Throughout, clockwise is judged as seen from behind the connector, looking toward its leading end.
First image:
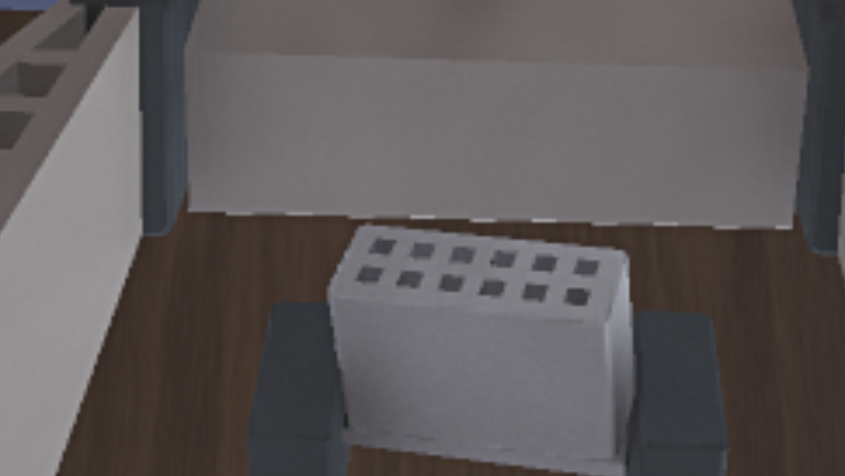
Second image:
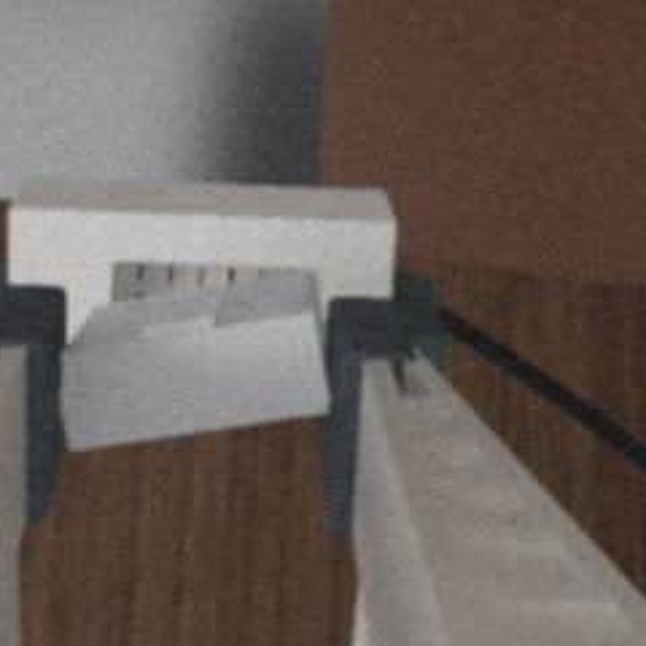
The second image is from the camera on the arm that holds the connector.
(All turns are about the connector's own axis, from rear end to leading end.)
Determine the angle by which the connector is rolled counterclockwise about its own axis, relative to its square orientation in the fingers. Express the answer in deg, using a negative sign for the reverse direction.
14
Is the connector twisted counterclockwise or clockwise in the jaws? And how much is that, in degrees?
counterclockwise, 14 degrees
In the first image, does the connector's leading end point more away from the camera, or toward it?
toward
